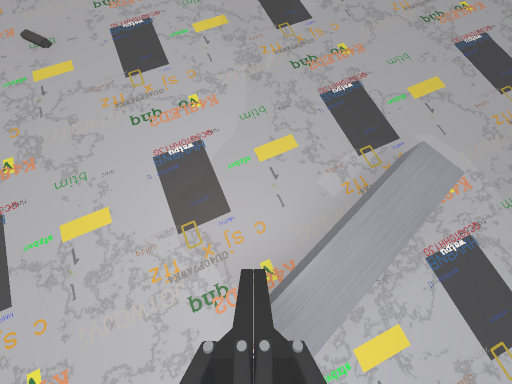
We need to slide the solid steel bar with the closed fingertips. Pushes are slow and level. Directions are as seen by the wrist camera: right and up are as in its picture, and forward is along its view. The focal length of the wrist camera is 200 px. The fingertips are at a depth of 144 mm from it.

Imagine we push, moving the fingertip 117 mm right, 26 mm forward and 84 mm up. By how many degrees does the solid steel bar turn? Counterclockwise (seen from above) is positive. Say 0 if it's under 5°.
0

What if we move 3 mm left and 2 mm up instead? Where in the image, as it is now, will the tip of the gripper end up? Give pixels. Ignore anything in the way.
[248, 277]

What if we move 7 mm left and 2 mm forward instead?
[243, 279]
